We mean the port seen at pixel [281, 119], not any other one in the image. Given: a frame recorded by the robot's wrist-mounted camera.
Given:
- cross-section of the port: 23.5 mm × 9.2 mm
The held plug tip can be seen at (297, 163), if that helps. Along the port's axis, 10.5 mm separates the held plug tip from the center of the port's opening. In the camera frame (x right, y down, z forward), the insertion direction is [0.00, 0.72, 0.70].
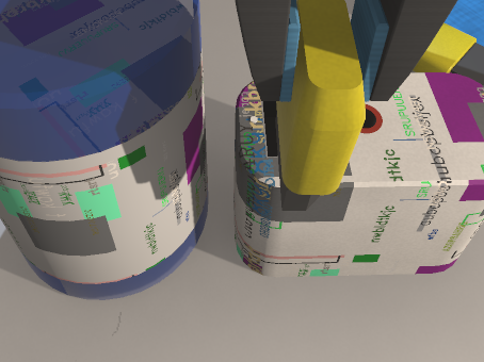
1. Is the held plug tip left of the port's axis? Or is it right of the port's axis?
right
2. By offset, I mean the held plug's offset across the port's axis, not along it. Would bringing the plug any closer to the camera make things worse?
Yes
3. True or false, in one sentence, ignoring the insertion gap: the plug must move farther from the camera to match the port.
True, it must move farther from the camera.
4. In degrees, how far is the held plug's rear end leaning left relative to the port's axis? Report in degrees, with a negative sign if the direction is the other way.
-2
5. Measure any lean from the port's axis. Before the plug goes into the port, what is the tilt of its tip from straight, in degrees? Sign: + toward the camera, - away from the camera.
-4°
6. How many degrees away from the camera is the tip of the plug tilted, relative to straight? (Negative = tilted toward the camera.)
4°
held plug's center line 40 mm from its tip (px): (326, 45)
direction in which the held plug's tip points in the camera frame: [-0.02, 0.67, 0.74]
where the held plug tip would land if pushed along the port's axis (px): (292, 188)
